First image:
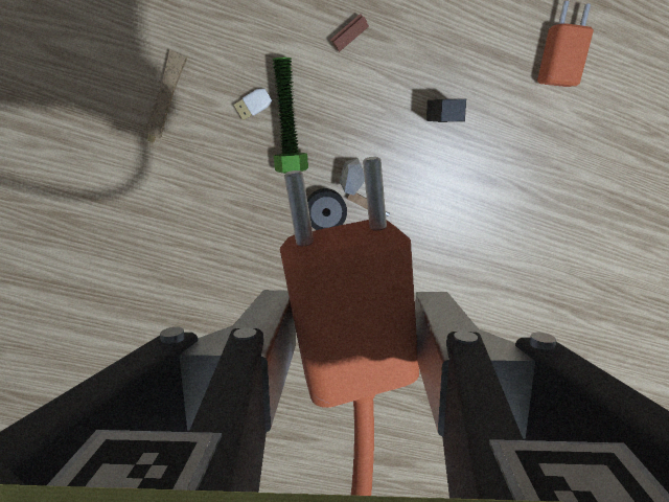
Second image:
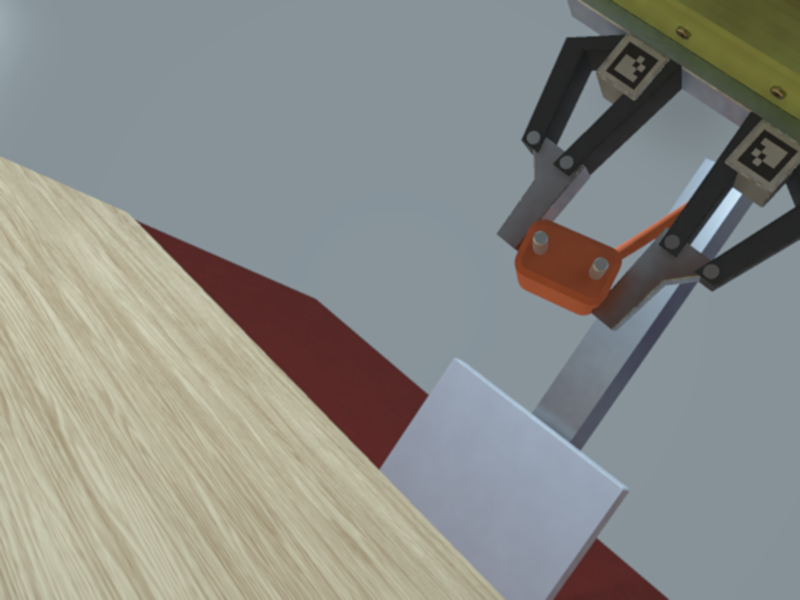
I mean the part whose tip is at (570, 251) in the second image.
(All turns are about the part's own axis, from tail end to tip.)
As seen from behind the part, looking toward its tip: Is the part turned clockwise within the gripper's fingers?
yes
